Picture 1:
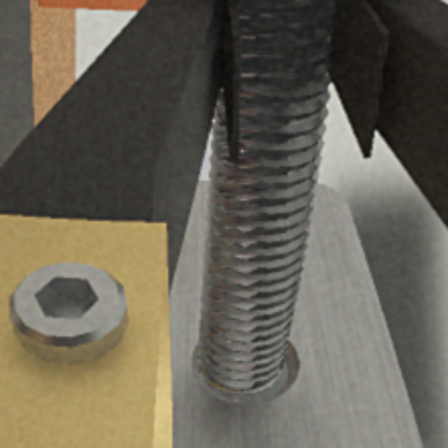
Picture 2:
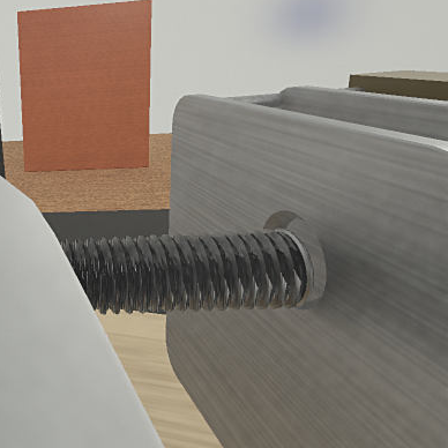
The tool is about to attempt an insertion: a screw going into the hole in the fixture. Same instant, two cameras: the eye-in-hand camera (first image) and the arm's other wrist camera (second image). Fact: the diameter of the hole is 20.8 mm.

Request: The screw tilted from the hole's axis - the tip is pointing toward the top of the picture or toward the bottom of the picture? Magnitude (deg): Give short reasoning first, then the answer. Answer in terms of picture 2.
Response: Tip at x=290, y=267
50 mm back along its center line: x=89, y=276
If it were straight, that would be at x=91, y=281
The difference has a component of 5.1 px toward the top of the picture
At about 4.01 px/mm, that's 5.1 / 4.01 = 1.3 mm
Its rear end leans asin(1.3 / 50) = 1° that way, so its tip points toward the bottom of the picture
Answer: down, 1 degree
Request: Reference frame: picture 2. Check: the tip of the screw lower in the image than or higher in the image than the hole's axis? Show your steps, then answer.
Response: Tip at x=290, y=267, hole at x=290, y=259
Gap along the axis ≈ 0.7 mm
Pushed straight in, it lands at x=293, y=267
Its miss has a component of 8.2 px toward the bottom of the picture
Scale that way ≈ 4.11 px/mm
Offset = 8.2 / 4.11 = 2.0 mm
Answer: lower
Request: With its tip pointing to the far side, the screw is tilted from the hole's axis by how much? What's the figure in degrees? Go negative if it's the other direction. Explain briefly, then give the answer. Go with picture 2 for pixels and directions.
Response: If it were straight, the screw would be seen about 58° from end-on
It's seen about 61° from end-on
Its rear end leans 61 - 58 = 3° to the far side, so its tip points to the near side
Answer: -3
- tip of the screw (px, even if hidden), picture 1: x=239, y=364
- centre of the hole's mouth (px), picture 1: x=245, y=361
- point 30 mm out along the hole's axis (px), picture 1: x=260, y=275
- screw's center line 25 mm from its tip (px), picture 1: x=250, y=289
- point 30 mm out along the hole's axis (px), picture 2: x=171, y=267
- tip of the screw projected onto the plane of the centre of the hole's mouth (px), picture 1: x=239, y=366
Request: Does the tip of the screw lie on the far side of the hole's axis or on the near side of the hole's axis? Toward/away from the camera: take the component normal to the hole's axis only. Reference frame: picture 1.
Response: near side
